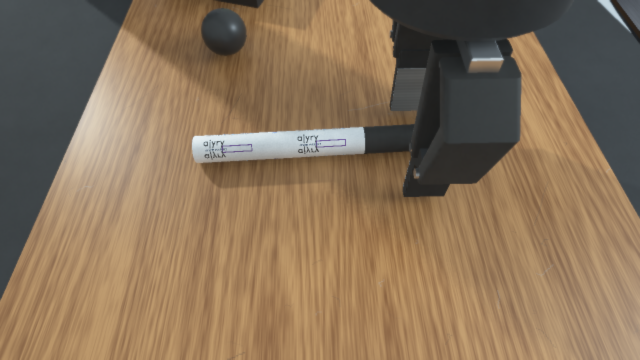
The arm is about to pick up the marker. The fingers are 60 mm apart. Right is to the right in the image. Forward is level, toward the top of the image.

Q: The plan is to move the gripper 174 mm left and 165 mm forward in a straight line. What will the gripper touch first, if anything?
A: The marker
